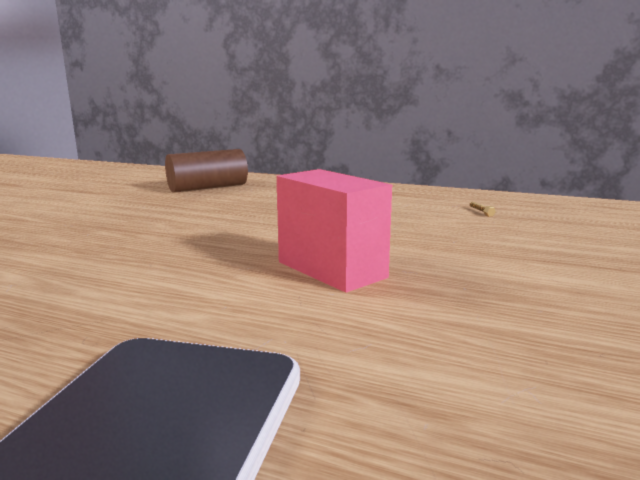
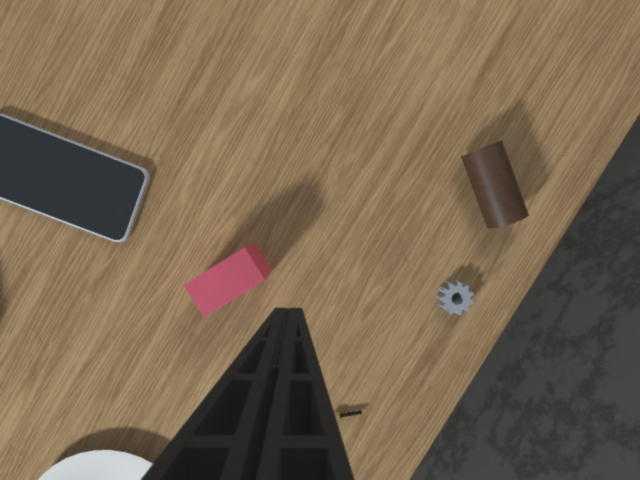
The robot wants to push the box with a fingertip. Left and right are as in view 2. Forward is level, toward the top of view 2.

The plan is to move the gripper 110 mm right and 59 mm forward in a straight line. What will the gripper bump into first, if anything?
Nothing
